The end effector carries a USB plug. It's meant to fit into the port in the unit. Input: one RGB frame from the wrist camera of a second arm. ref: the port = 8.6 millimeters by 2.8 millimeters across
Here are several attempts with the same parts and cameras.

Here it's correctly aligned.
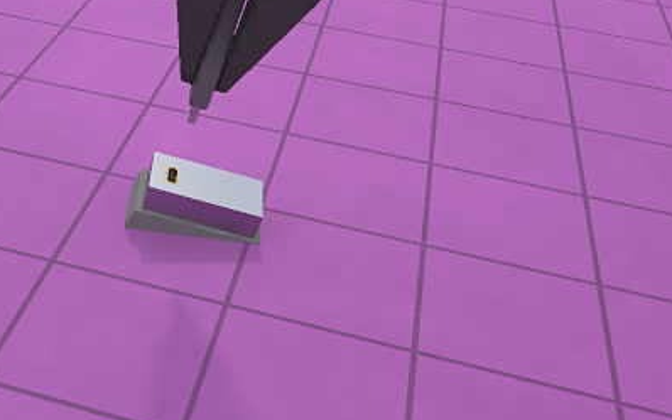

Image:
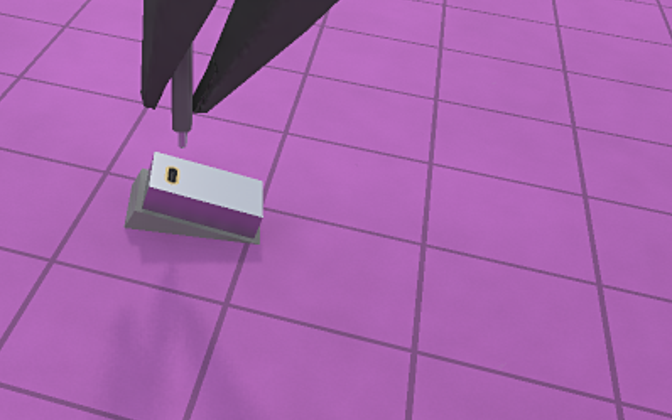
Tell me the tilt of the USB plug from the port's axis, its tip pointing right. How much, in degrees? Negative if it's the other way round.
17
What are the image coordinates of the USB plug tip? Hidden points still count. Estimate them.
(182, 141)
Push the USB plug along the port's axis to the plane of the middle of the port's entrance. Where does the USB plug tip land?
(172, 172)

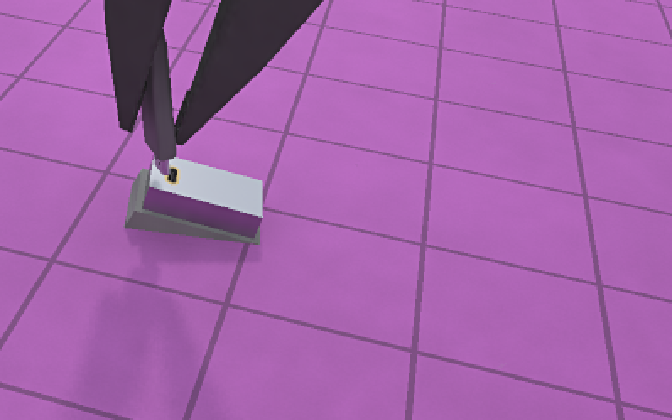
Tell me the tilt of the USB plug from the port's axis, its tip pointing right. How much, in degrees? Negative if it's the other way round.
20
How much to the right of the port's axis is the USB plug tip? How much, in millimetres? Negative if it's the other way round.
-3.4
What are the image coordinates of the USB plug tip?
(162, 169)
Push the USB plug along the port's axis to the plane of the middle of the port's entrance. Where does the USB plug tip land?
(158, 179)

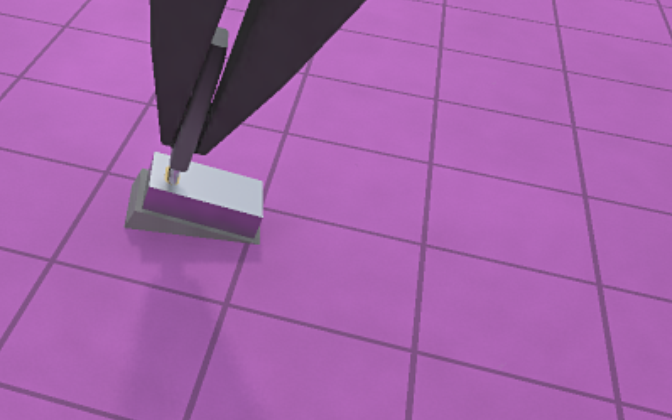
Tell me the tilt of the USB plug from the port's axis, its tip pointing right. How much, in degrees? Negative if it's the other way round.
0
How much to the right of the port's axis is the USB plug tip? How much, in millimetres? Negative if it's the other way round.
0.4
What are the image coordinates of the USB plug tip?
(173, 177)
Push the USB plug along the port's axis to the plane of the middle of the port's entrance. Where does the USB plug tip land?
(172, 178)

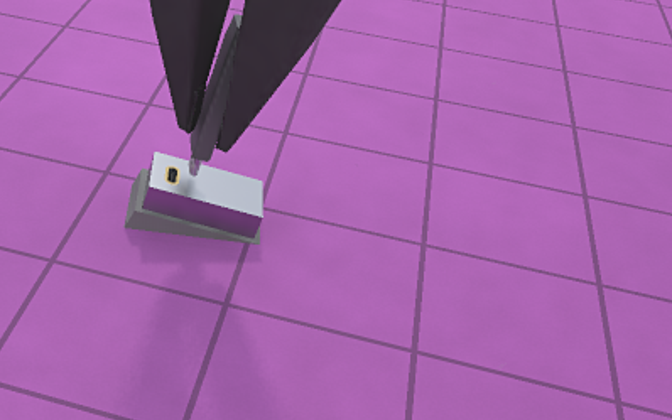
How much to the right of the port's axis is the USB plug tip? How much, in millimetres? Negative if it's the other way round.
5.2
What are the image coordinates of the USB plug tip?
(192, 169)
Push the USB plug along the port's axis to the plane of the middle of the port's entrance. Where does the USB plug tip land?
(189, 178)
